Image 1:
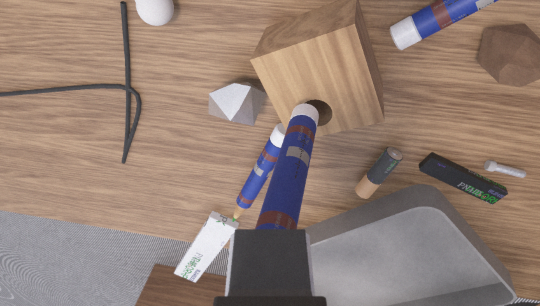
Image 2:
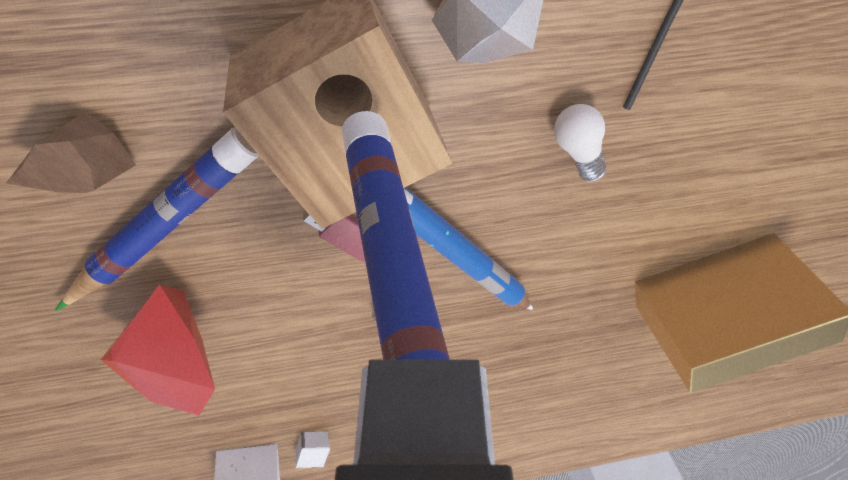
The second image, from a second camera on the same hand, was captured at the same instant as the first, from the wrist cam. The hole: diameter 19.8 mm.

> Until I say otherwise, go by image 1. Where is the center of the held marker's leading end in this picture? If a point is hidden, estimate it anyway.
(305, 114)
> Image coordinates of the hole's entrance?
(315, 113)
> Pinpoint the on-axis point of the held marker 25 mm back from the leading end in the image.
(299, 138)
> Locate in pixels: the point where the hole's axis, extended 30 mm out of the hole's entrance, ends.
(310, 145)
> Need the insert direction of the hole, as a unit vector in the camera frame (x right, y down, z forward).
[0.20, -0.66, 0.73]
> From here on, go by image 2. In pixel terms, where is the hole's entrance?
(343, 101)
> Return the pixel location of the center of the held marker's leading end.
(364, 128)
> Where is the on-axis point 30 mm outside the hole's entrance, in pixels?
(352, 148)
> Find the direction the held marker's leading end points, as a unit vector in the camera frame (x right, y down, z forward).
[-0.21, -0.73, 0.65]
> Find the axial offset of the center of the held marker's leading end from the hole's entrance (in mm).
10.1
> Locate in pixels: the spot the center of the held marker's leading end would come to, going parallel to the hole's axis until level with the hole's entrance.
(360, 113)
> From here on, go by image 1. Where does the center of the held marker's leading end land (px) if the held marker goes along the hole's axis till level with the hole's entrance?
(307, 104)
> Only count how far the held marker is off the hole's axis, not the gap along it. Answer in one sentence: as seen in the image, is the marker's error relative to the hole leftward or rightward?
Its error is leftward.
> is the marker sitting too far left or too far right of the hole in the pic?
too far left
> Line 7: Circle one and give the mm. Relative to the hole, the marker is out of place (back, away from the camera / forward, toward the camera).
Forward, toward the camera, 5.1 mm
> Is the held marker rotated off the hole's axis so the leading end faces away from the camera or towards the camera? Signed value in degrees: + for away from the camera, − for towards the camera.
6
